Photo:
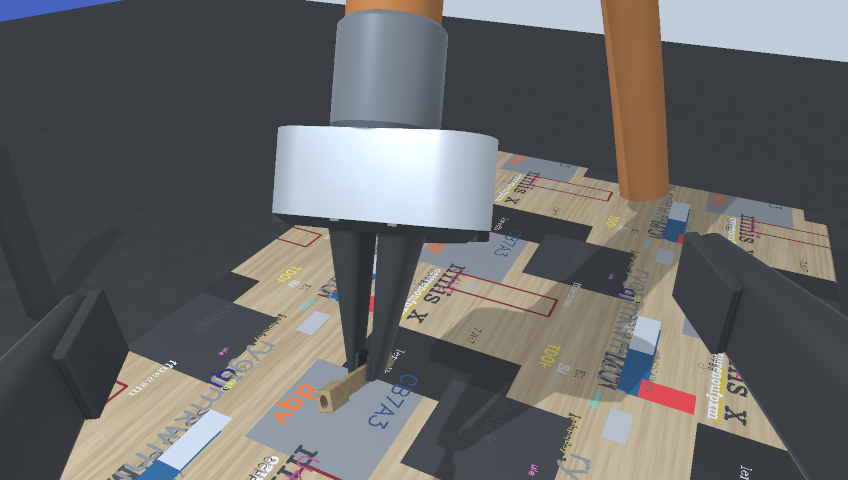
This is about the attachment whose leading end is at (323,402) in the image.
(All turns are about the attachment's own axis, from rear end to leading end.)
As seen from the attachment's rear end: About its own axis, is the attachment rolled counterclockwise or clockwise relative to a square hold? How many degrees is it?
Clockwise, 12 deg

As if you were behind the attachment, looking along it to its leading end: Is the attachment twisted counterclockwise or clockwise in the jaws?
Clockwise

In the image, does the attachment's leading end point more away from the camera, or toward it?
Toward

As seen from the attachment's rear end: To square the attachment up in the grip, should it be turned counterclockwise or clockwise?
Counterclockwise
